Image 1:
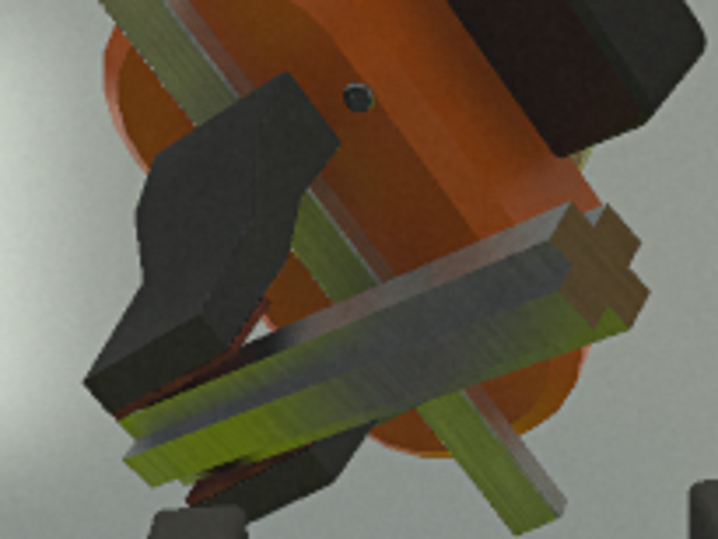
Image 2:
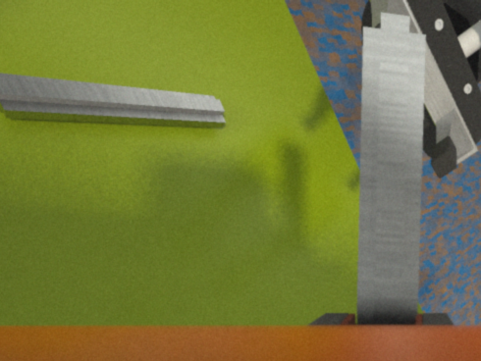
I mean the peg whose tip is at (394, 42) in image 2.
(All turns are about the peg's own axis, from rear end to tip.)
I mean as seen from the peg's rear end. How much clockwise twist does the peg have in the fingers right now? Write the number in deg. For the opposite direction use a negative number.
+6.4
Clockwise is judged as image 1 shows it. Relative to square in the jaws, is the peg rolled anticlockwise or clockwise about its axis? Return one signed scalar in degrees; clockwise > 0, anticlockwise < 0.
-6.4
